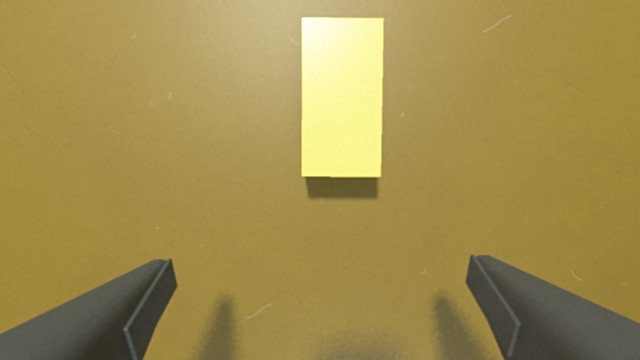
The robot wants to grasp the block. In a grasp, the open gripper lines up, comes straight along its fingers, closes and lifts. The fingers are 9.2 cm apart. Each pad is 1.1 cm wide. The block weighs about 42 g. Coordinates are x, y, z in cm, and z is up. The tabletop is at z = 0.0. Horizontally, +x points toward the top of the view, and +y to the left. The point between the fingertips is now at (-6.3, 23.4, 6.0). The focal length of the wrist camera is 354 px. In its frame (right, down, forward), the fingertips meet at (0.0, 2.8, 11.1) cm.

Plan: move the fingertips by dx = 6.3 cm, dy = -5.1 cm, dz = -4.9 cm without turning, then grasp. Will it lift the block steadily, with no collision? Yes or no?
No
